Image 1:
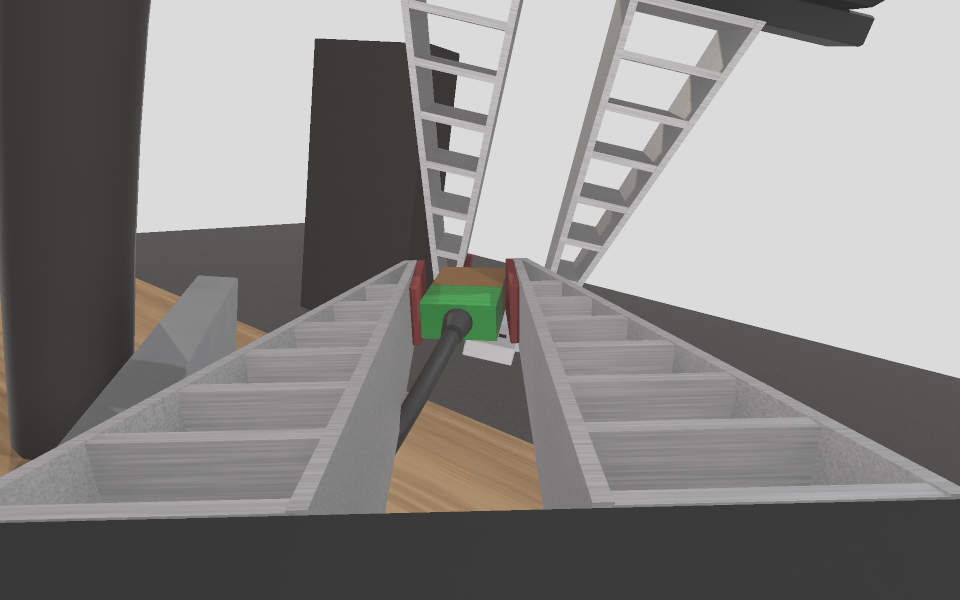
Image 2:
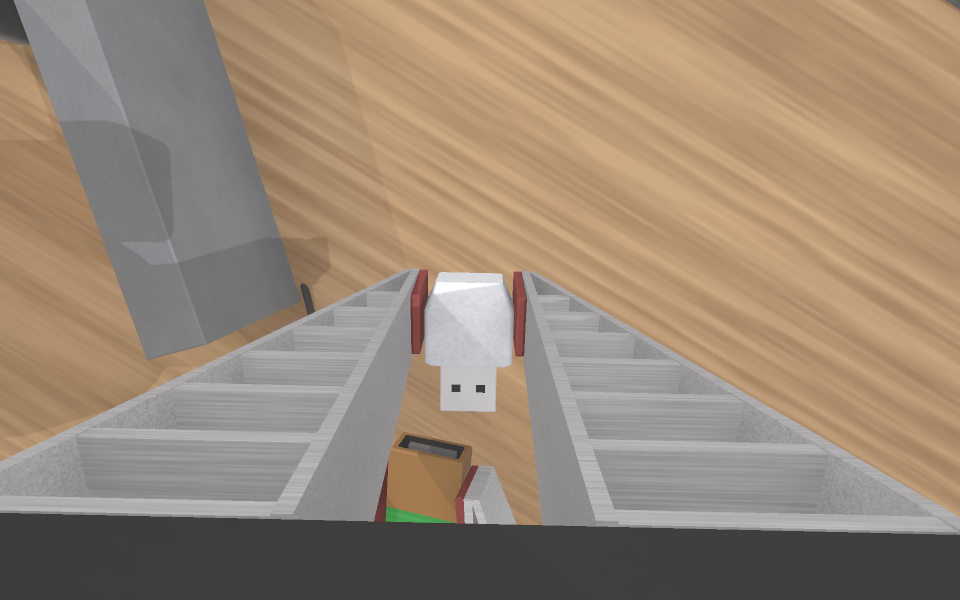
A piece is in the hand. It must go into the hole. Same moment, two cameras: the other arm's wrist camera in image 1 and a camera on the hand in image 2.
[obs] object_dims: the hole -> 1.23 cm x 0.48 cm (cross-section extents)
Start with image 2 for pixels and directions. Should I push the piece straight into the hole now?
No. Swing the piece's back end 4° to the right and 2° further from the camera, pivoting on its tip. Twist it 14° clockwise, as seen from its back end. Move the piece 6.9 mm to the left and 16.6 mm nearer to the camera. Then push it straight in.
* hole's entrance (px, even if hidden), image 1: [476, 282]
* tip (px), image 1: [488, 352]
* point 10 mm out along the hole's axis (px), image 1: [481, 268]
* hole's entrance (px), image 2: [431, 446]
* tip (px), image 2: [468, 406]
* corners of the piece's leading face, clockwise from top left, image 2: [441, 401], [495, 402], [495, 412], [440, 411]
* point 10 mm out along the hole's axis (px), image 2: [434, 400]
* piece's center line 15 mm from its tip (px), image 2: [469, 344]
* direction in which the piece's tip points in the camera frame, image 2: [-0.02, 0.94, 0.33]
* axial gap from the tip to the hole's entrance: 0.6 mm
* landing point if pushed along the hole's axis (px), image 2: [467, 409]
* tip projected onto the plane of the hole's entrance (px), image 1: [488, 353]
